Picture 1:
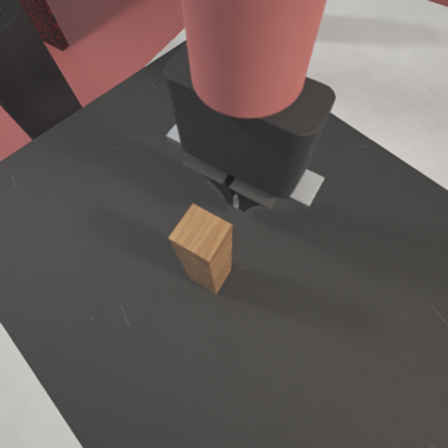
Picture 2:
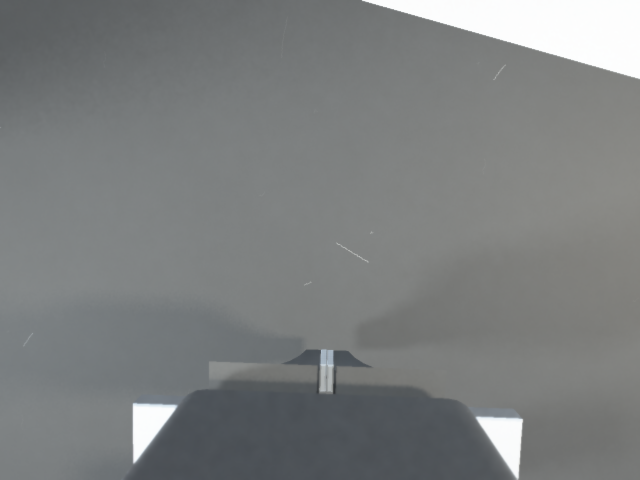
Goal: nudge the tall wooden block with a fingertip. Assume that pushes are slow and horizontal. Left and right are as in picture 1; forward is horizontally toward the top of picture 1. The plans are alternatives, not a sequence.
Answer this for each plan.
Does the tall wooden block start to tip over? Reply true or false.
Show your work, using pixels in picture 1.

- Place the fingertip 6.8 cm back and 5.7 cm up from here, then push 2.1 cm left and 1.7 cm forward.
Center of mass: (206, 257)
Path: (245, 274) to (203, 241)
The push is 7.2 cm up, and the edge of the base is 1.1 cm past the center of mass.
Tipping takes table friction over about 0.2, and most tables have more.
Answer: true

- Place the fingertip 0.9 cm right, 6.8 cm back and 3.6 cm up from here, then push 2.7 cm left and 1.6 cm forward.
Center of mass: (206, 257)
Path: (259, 283) to (211, 255)
The push is 5.1 cm up, and the edge of the base is 1.1 cm past the center of mass.
Tipping takes table friction over about 0.2, and most tables have more.
Answer: true
